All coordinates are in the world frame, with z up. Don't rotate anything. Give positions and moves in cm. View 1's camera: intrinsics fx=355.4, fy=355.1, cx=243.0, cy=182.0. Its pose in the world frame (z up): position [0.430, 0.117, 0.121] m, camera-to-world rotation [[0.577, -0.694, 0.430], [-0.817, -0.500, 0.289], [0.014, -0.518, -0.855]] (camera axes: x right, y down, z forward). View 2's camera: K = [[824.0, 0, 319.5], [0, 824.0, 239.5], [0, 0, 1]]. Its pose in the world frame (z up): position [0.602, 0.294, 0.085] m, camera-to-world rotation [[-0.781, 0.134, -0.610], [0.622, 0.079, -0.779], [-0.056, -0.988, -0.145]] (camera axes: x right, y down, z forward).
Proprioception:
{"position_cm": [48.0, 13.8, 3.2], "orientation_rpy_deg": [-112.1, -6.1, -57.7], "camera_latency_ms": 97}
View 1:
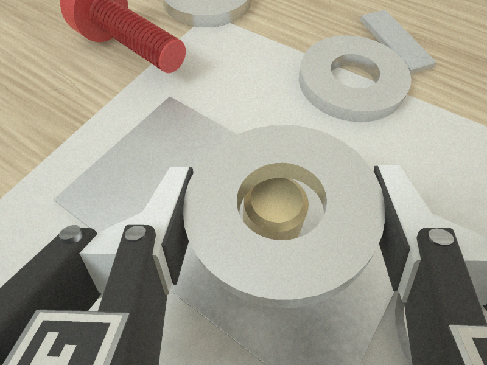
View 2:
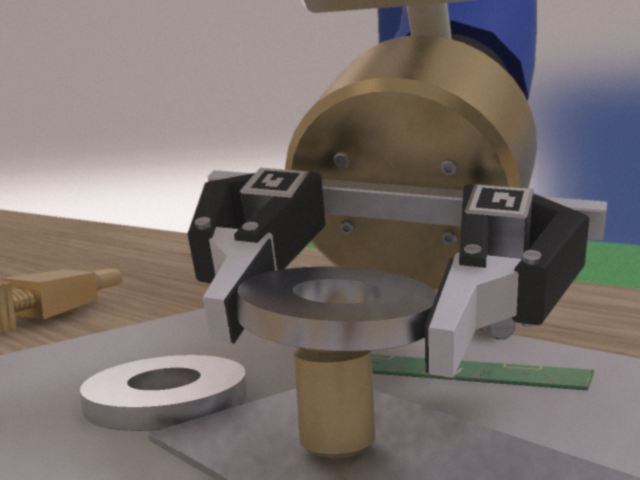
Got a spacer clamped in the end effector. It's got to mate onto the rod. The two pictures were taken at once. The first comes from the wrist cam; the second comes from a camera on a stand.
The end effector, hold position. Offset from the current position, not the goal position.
[0.0, 0.0, 0.0]
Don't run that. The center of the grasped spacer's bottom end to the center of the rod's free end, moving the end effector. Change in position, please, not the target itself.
[0.5, 0.4, -0.5]
